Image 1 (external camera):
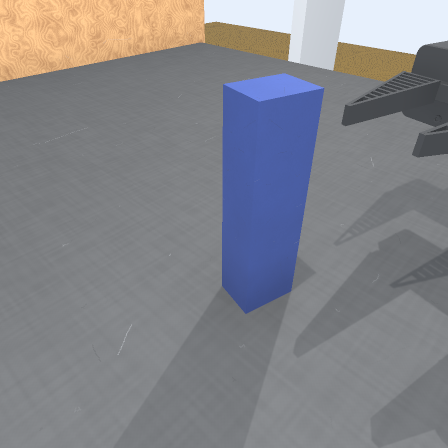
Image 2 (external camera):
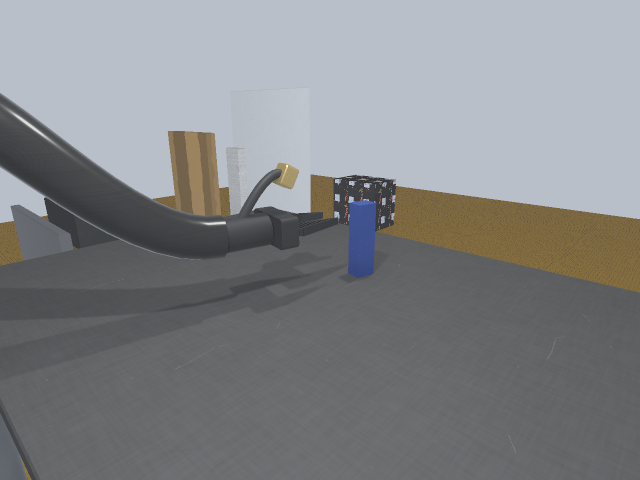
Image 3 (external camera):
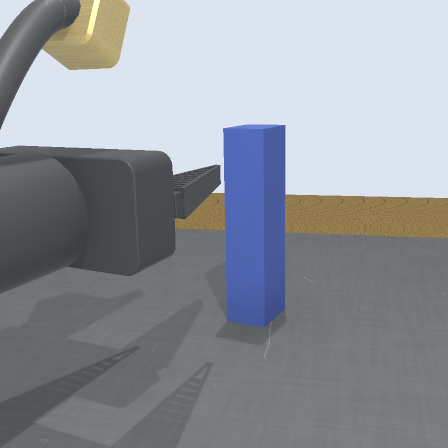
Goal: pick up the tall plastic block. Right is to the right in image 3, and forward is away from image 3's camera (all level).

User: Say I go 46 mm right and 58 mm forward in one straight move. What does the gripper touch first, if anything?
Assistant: The tall plastic block
